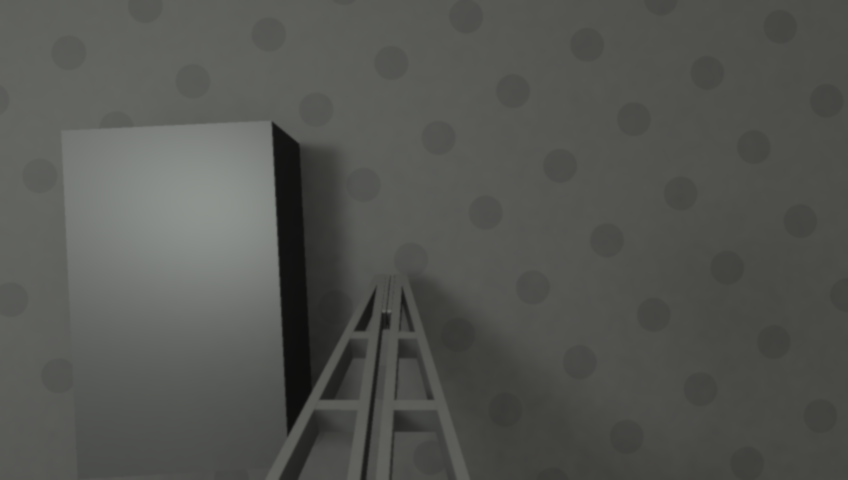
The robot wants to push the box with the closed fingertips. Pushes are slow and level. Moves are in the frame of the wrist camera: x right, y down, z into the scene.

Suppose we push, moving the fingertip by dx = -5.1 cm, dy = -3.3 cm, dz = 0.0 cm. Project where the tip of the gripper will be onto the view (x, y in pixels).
[250, 192]

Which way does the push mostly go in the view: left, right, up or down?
left

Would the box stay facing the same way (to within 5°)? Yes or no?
No

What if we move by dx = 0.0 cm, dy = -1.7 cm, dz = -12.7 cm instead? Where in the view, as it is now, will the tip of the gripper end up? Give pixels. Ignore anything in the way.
[65, 199]

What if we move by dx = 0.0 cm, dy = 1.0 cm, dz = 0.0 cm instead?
[391, 310]
